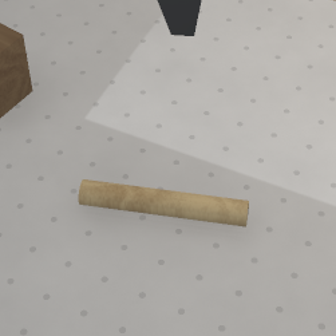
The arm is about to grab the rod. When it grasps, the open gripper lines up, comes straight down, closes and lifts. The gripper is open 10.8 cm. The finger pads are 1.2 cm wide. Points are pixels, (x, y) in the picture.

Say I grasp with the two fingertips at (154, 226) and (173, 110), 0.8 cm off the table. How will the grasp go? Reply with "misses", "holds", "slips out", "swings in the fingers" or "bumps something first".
holds
